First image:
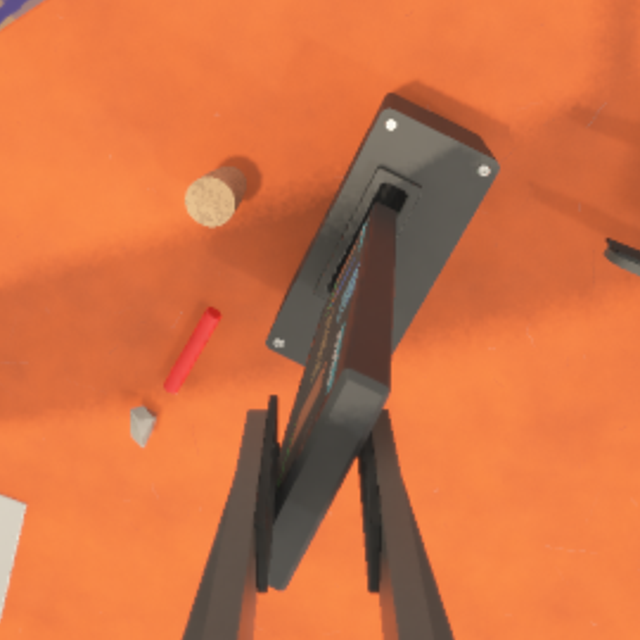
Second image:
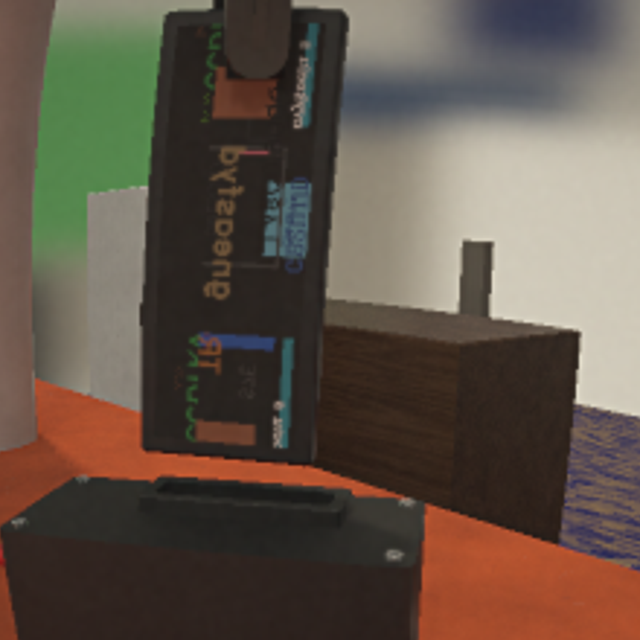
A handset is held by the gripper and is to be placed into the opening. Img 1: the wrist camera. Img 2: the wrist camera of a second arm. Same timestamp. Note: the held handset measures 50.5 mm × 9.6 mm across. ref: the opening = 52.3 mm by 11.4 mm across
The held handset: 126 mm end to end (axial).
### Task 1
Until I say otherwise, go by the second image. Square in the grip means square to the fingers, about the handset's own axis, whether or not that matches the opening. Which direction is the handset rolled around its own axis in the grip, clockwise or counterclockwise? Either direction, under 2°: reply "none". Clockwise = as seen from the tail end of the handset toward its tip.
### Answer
clockwise
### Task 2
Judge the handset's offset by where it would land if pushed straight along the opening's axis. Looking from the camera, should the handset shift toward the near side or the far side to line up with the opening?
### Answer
Near side
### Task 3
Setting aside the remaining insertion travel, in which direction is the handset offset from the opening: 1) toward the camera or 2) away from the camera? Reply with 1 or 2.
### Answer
2
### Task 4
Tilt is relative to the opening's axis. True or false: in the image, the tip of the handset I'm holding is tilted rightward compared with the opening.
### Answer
False
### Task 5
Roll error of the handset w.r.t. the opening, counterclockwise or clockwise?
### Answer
counterclockwise
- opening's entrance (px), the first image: x=366, y=243
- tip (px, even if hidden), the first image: x=358, y=263
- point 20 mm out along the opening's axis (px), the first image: x=363, y=262
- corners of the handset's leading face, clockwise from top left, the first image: x=377, y=205, x=393, y=213, x=341, y=318, x=325, y=311
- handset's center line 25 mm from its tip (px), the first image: x=353, y=287
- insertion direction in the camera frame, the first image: [0.13, -0.24, 0.96]
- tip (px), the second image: x=227, y=455
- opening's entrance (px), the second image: x=243, y=491
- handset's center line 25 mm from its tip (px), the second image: x=229, y=369
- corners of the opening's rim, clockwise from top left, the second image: x=153, y=491, x=167, y=479, x=336, y=491, x=329, y=504
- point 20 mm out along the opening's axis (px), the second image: x=242, y=423
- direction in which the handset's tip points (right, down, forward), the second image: [-0.08, 0.95, 0.30]
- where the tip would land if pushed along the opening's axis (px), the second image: x=228, y=490
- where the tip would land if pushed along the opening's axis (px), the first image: x=360, y=253
